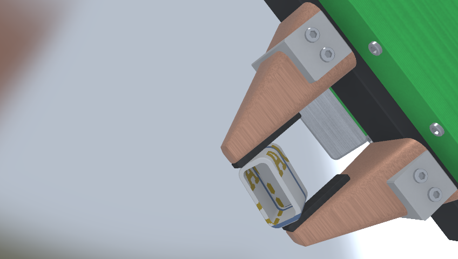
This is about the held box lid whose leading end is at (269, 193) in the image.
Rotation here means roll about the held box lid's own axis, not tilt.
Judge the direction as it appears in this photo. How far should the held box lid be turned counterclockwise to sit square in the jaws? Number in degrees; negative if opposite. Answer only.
+7
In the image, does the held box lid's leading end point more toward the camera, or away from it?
toward
